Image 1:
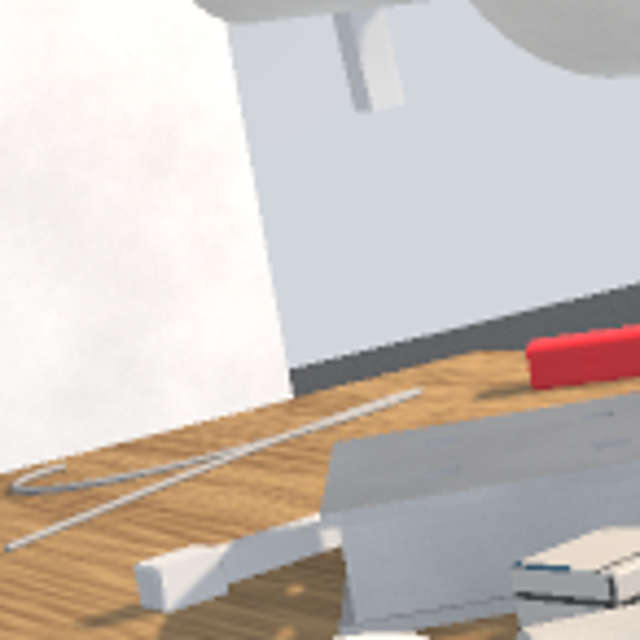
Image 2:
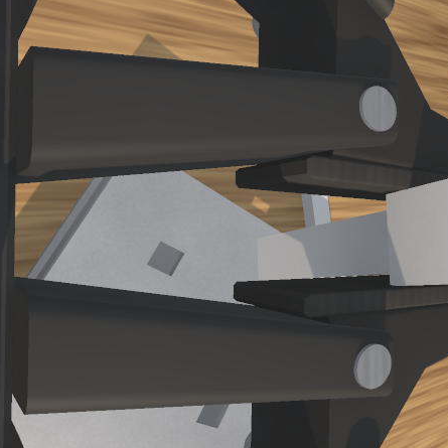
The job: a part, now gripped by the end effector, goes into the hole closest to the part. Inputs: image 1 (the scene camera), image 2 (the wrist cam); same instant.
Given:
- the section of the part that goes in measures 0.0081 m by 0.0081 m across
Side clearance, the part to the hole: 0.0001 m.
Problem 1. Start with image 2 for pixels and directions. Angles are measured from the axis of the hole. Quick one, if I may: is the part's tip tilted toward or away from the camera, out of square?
Away

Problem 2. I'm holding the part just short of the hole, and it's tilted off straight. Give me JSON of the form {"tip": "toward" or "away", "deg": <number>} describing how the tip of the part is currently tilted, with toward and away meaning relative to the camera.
{"tip": "away", "deg": 4}

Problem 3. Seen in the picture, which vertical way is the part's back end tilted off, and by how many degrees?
Up, 5°

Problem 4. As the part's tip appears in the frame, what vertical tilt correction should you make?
Tip tilted up

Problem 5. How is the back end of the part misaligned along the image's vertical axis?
Tilted up

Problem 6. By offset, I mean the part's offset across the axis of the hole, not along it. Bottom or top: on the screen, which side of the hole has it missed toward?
top

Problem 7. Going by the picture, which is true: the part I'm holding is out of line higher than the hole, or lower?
higher

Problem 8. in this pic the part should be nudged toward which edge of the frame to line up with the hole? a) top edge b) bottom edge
b

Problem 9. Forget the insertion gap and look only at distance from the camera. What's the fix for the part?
Move it away from the camera.

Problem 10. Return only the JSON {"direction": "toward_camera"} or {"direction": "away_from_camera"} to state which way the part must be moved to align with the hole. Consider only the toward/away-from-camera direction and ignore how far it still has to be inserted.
{"direction": "away_from_camera"}

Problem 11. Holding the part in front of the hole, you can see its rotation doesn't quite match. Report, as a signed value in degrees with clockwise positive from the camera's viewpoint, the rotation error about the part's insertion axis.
-28 degrees

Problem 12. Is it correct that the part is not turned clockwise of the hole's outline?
Yes
